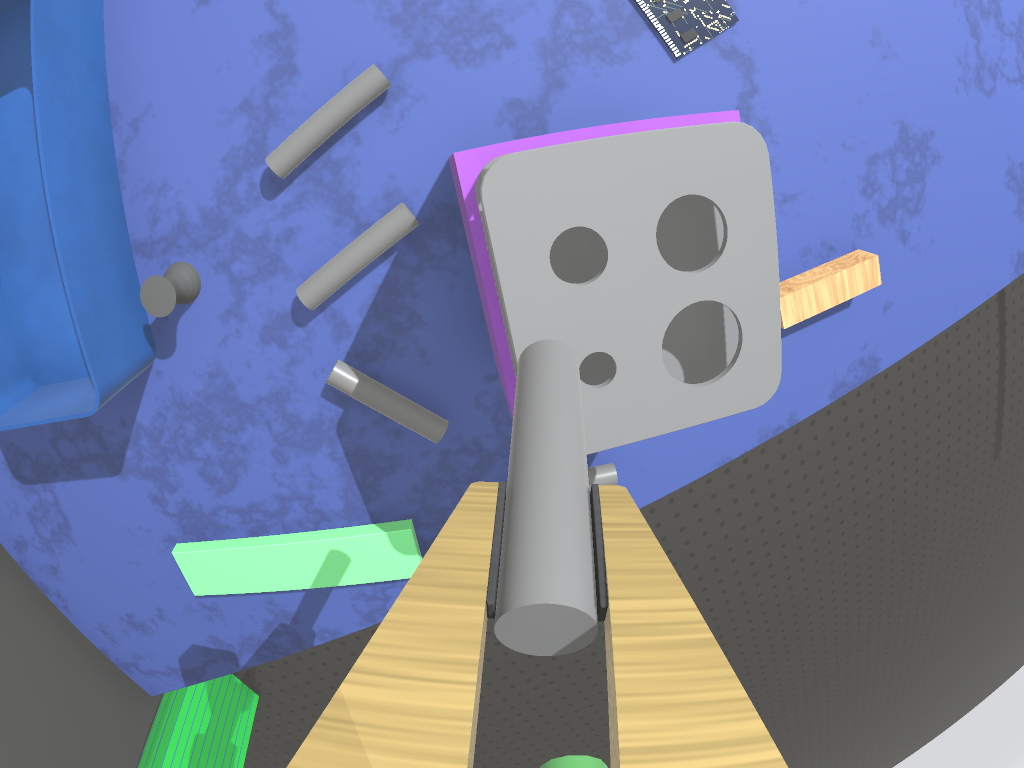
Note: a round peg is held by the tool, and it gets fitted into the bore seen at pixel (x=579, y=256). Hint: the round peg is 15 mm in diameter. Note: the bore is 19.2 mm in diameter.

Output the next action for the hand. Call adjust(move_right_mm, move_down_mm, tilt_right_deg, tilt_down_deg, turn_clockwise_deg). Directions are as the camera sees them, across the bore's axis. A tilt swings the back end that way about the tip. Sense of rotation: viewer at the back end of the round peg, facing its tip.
adjust(18.2, -19.8, 10, -11, 0)
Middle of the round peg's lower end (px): (548, 366)
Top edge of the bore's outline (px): (580, 226)
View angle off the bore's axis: 16.9 degrees
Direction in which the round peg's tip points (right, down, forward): [0.05, -0.54, 0.84]
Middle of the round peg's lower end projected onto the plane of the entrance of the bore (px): (522, 317)
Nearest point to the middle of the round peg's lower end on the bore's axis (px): (623, 286)
